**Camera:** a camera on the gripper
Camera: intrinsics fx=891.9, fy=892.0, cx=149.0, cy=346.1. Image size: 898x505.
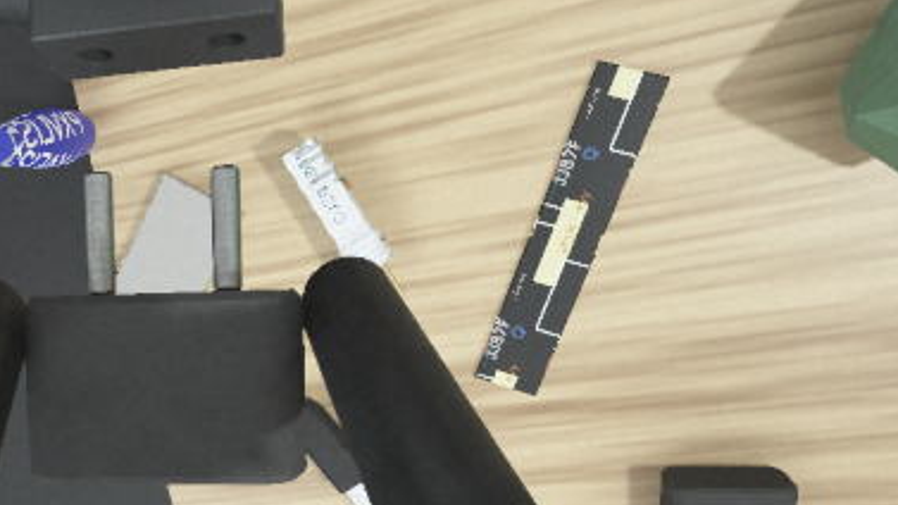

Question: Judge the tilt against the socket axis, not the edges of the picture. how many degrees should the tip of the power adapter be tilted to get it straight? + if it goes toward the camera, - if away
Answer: -9°

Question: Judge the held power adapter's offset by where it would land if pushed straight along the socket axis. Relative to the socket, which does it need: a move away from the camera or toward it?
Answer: toward
